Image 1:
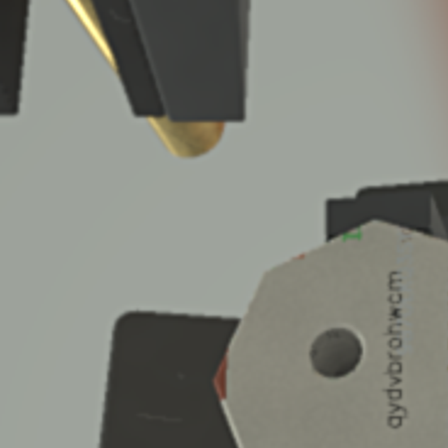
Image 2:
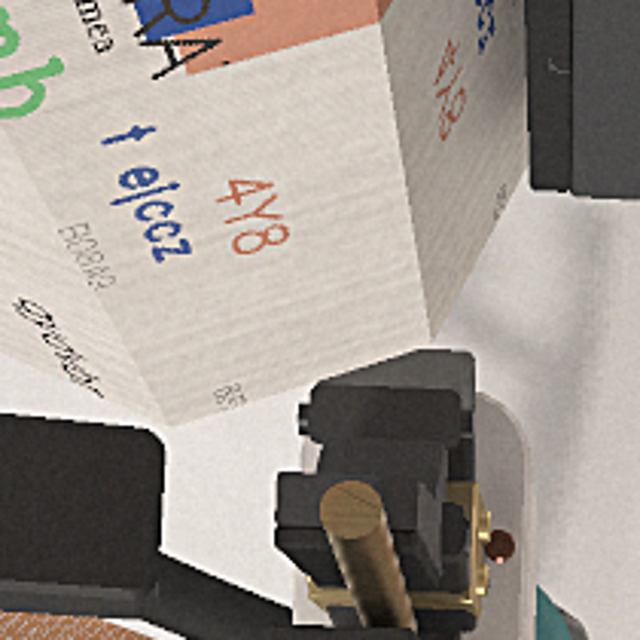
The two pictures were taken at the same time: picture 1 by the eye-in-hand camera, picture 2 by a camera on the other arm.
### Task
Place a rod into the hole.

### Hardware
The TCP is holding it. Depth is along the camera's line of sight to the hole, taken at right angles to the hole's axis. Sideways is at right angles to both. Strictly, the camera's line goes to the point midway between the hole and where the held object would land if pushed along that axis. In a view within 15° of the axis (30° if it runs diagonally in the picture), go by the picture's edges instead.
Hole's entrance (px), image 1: (335,351)
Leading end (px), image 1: (192,128)
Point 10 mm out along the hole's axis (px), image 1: (315,320)
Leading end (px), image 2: (351,509)
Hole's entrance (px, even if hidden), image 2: (245,196)
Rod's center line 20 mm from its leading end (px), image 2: (374,578)
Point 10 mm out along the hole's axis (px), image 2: (273,277)
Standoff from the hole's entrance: 52.2 mm
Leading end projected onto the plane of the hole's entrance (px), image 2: (246,202)
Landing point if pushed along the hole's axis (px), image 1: (331,350)

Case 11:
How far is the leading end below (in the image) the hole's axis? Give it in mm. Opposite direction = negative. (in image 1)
-0.1

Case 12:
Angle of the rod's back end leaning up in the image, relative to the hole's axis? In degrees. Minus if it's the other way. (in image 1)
0.0
